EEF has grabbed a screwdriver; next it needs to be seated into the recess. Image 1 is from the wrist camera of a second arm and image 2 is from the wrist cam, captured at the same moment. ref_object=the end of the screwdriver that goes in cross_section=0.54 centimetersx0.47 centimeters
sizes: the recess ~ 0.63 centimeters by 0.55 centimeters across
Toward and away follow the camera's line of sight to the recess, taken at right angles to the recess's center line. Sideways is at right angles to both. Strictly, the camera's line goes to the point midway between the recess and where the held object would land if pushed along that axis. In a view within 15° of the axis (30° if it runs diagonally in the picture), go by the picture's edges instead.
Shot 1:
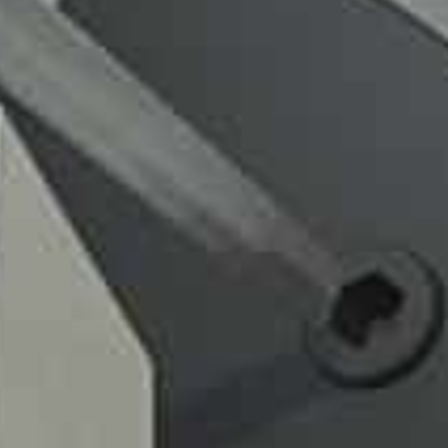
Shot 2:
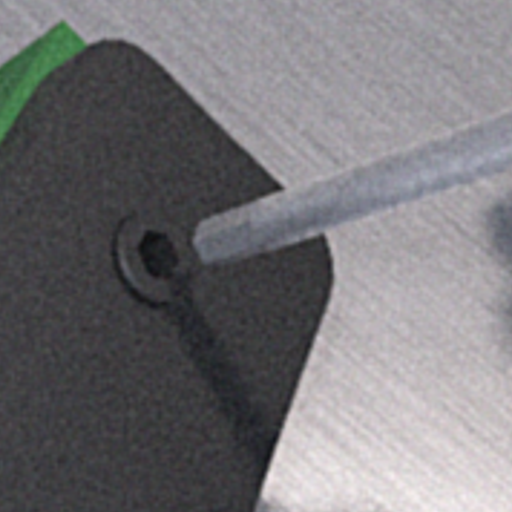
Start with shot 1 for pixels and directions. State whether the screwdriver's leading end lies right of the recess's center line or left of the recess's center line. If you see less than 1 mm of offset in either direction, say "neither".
left
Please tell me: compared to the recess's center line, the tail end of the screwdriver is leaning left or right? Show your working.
Tip at [311, 286]
30 mm back along its center line: [83, 93]
If it were straight, that would be at [114, 75]
The difference has a component of 35.0 px left
At about 16.8 px/mm, that's 35.0 / 16.8 = 2.1 mm
Its tail end leans asin(2.1 / 30) = 4° that way, so its tip points right
So: left
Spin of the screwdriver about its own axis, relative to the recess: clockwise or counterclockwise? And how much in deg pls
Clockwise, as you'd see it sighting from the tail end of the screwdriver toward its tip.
counterclockwise, 6 degrees
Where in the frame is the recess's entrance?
[366, 309]
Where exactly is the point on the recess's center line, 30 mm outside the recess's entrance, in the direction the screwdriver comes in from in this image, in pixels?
[185, 110]
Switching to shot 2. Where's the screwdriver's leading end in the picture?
[209, 244]
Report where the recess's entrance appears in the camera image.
[158, 255]
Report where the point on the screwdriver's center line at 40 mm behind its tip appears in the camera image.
[482, 149]
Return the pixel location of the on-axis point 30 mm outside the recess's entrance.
[330, 170]
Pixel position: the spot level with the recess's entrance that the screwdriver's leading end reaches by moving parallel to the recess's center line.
[170, 263]
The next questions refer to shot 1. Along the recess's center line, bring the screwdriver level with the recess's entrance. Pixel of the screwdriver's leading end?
[352, 331]
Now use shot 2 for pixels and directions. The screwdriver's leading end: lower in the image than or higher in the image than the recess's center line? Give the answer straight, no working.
lower
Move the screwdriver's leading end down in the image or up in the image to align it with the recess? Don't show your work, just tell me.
up
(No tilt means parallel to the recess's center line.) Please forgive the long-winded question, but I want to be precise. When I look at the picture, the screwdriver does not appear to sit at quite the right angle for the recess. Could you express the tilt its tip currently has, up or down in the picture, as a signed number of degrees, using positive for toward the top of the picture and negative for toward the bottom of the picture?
+4°
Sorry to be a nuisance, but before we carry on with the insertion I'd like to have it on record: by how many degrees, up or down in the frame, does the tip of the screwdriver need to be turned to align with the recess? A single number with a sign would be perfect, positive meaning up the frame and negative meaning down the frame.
-4°
